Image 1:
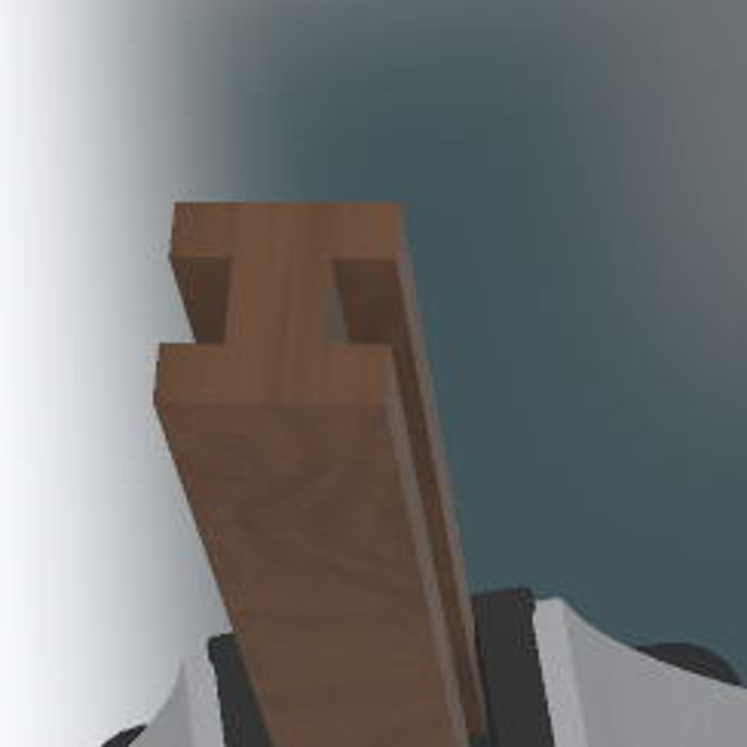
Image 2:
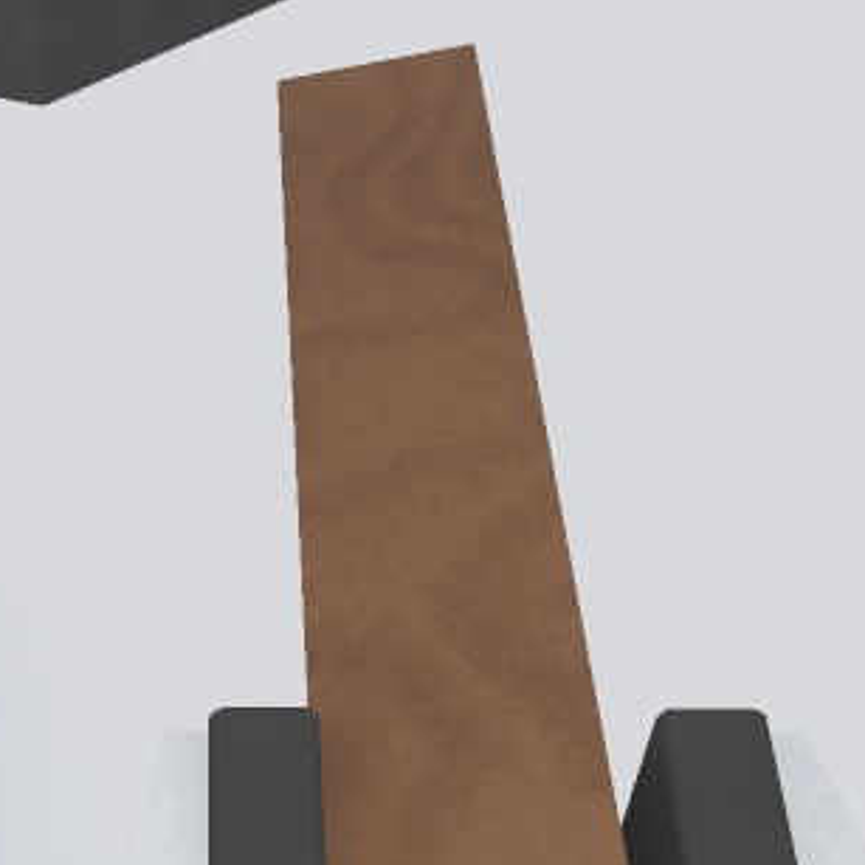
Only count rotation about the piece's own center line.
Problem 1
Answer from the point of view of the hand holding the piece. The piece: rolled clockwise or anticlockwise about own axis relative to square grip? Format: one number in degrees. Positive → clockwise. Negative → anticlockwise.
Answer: -12
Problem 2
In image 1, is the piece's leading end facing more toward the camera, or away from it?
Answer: Toward
